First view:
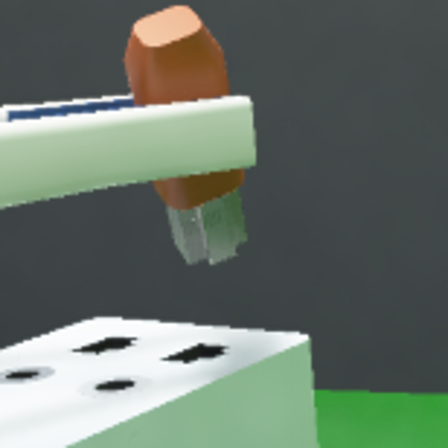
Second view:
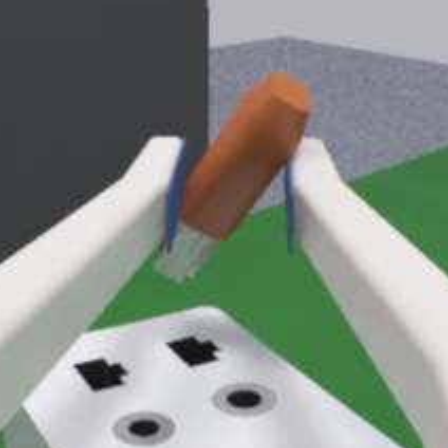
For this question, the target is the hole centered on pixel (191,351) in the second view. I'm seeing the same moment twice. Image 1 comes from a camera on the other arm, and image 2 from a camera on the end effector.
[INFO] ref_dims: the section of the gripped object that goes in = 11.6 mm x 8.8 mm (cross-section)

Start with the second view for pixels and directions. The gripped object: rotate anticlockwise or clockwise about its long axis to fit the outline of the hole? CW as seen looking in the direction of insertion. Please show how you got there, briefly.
Across its leading end, its midline runs from [152, 250] to [189, 268]
Matched to the hole, that would run from [153, 258] to [188, 260]
So it's rolled about 32° clockwise
=> Anticlockwise
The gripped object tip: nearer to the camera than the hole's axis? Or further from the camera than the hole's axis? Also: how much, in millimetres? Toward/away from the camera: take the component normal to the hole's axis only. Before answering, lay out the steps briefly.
The second view: leading end at [171, 259], hole at [191, 351]
The first view: leading end at [211, 242], hole at [194, 353]
Let g be the gap along the axis, d the offset away from the second view's camera, and s the offset to the right in the second view
s ≈ -4.1 mm
In the second view it looks 19.6 mm out along the axis: 0.87 g + 0.5 d + 0.01 s = 19.6
In the first view it looks 4.9 mm across the axis (right is positive): 0.91 d + 0.41 s = 4.9
Solving: g = 18.4 mm, d = 7.2 mm
=> Further, 7.2 mm
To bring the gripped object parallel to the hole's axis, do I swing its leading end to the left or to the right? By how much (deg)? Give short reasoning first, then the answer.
Leading end at [171, 259]
30 mm back along its center line: [242, 161]
If it were straight, that would be at [169, 123]
The difference has a component of 71.8 px to the right
At about 5.07 px/mm, that's 71.8 / 5.07 = 14.2 mm
Its top leans asin(14.2 / 30) = 28° that way, so its leading end points to the left
=> Right, 28 degrees
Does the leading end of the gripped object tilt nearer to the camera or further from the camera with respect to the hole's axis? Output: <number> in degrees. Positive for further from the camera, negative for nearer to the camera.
+21
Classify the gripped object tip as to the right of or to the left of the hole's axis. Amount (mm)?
Left, 4.1 mm
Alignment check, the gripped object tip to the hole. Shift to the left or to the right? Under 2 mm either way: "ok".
Right
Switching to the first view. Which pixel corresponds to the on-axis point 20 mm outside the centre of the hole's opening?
[184, 243]
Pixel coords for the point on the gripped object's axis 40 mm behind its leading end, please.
[175, 67]
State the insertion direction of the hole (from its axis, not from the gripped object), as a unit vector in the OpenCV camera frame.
[0.08, 0.98, 0.19]
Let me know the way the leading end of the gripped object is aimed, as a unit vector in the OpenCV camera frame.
[0.10, 0.69, 0.71]
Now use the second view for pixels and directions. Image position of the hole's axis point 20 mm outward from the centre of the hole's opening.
[191, 266]
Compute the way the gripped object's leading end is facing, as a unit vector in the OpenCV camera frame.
[-0.47, 0.78, 0.41]
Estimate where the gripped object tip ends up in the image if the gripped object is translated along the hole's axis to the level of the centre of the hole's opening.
[172, 335]
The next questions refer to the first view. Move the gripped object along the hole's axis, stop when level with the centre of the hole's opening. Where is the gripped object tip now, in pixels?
[220, 341]
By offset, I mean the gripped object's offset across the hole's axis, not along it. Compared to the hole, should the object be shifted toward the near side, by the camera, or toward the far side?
Toward the near side, 6.8 mm.
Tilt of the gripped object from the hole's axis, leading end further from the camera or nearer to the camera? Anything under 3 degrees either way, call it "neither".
Further
